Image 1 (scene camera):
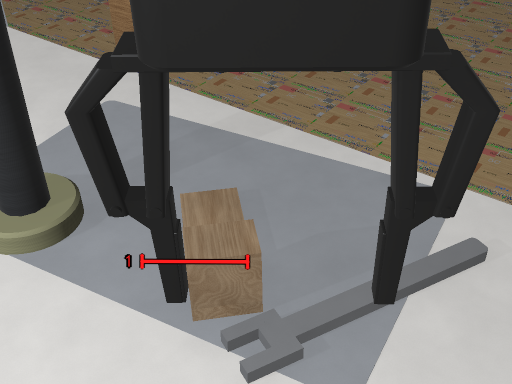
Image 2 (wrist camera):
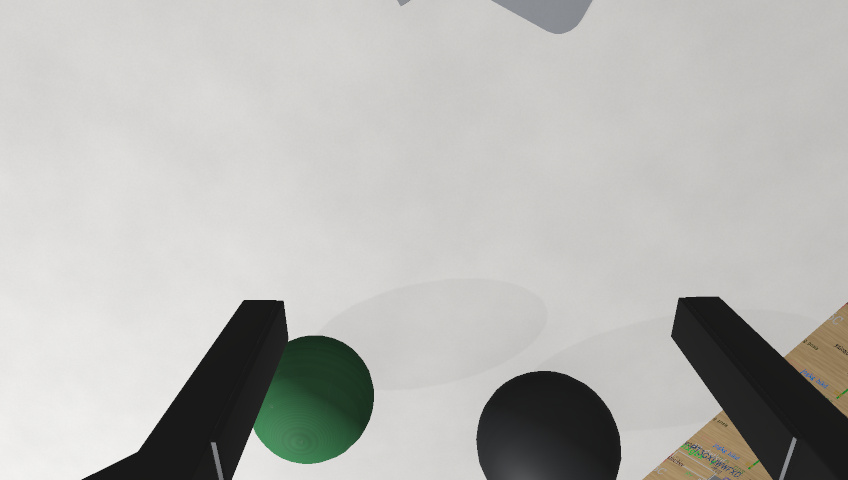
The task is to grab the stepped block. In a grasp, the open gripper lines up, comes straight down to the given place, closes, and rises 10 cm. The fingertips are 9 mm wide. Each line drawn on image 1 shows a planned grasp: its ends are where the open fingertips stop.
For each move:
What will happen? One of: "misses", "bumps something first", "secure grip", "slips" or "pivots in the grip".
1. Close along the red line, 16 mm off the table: bumps something first
